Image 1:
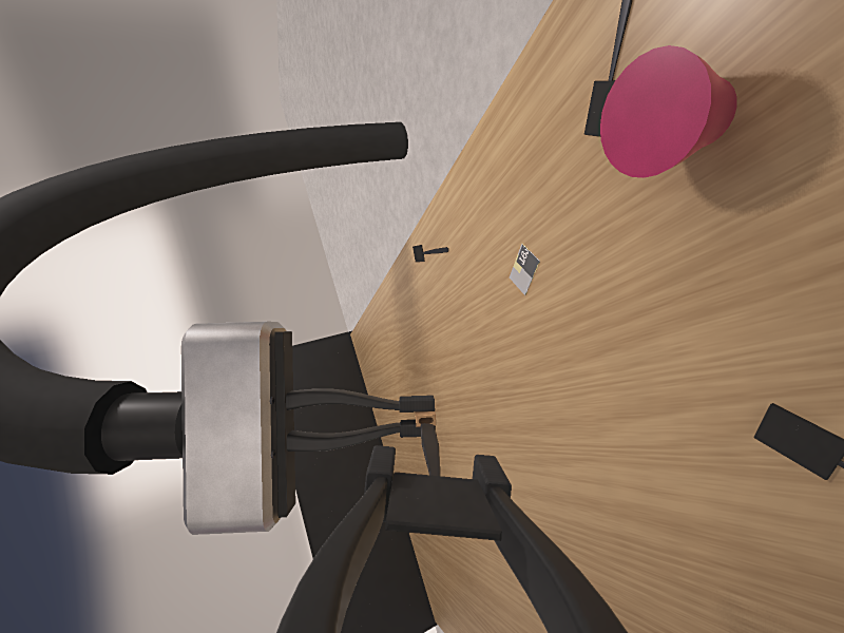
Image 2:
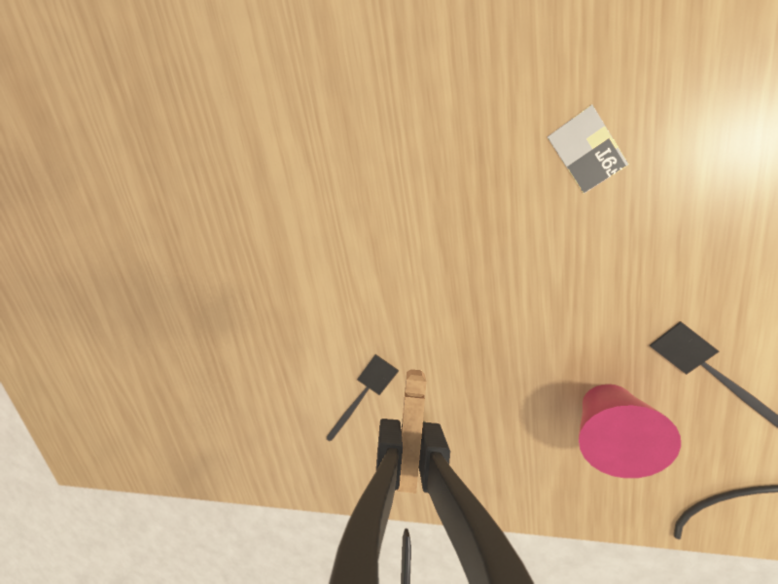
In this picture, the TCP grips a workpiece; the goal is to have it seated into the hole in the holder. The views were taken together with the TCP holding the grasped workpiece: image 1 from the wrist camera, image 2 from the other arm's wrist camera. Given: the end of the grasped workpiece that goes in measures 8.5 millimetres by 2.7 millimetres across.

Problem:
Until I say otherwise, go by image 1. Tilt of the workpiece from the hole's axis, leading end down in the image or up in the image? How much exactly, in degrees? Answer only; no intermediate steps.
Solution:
3 degrees down
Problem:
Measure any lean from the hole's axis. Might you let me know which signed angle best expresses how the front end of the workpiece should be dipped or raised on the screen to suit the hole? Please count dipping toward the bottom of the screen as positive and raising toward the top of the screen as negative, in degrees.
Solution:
-3°
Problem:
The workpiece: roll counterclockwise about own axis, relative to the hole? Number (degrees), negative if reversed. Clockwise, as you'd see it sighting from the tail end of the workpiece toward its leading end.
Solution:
-10
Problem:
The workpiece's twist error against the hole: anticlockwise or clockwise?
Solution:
The twist error is clockwise.
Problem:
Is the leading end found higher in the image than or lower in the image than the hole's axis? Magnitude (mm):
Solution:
2.1 mm higher
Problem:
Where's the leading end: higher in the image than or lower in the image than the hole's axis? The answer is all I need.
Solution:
higher
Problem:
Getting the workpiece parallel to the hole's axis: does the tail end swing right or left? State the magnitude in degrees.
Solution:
0 degrees
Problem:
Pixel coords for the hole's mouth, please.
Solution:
(425, 420)
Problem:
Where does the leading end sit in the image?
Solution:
(427, 424)
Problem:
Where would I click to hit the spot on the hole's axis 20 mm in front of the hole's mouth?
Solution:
(426, 428)
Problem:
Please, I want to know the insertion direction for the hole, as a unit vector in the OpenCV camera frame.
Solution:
[-0.02, 0.03, 1.00]
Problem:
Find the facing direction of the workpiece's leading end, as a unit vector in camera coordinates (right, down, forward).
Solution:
[-0.02, 0.08, 1.00]
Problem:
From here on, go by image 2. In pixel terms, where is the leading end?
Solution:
(407, 532)
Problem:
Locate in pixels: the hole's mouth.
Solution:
(406, 483)
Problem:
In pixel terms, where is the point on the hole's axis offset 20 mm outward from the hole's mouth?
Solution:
(401, 534)
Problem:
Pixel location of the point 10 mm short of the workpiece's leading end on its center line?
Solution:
(406, 557)
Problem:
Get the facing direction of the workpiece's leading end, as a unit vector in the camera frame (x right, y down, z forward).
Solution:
[0.04, -1.00, 0.00]
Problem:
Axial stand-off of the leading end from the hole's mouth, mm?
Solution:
19.3 mm
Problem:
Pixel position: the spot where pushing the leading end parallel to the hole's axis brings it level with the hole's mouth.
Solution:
(411, 483)
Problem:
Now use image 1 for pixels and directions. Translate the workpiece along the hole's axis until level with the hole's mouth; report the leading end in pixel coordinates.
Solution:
(426, 417)
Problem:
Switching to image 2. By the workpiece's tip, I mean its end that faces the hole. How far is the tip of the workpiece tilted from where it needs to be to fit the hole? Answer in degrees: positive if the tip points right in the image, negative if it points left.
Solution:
-3°
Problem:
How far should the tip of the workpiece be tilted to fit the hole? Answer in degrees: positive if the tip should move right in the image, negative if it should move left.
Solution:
+3°
